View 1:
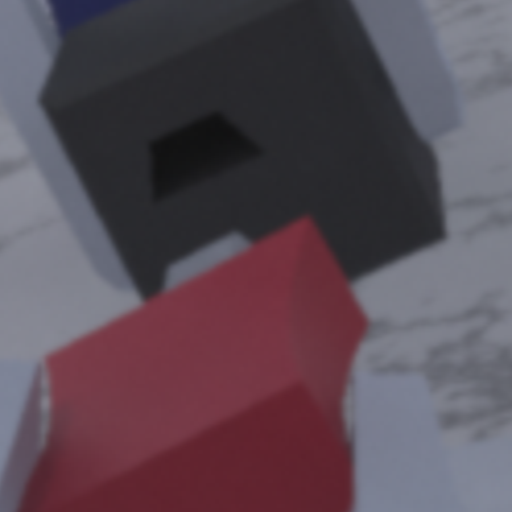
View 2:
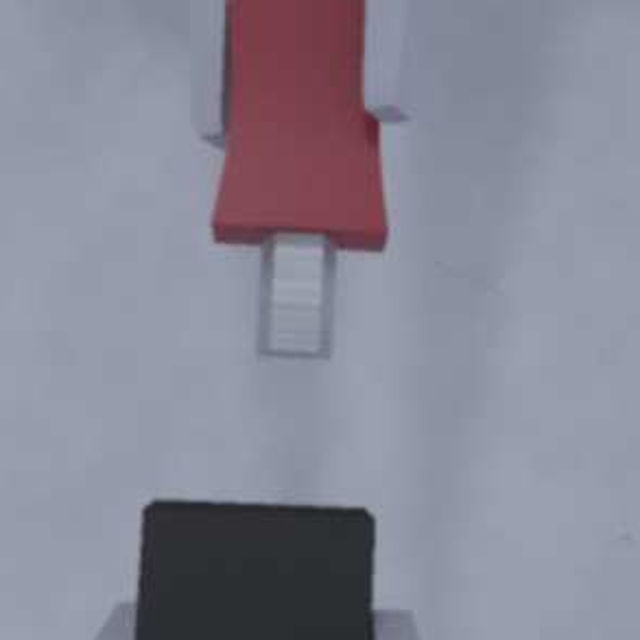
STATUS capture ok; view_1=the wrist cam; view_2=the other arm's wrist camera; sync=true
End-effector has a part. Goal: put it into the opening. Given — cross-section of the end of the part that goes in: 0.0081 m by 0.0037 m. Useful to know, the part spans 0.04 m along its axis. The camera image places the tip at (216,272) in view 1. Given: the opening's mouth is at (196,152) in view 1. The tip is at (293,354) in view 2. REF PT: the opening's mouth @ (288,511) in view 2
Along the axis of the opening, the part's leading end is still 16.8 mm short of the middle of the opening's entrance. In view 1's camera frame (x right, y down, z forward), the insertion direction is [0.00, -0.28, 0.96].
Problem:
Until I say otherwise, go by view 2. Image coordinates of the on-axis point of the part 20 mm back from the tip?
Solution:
(303,170)
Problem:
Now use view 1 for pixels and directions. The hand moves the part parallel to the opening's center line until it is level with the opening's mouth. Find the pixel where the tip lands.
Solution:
(227,196)
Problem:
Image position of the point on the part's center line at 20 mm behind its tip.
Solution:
(200,383)
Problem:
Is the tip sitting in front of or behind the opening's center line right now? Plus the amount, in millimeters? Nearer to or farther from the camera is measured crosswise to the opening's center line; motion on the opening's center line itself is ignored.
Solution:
2.8 mm behind
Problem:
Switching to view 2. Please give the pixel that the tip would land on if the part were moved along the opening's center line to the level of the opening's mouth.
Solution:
(285,514)
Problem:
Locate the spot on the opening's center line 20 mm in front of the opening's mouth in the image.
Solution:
(298,316)
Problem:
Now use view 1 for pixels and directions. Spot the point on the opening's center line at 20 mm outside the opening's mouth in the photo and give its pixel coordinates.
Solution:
(179,240)
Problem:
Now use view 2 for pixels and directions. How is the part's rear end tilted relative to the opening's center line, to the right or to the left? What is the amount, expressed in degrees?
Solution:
0.0 degrees
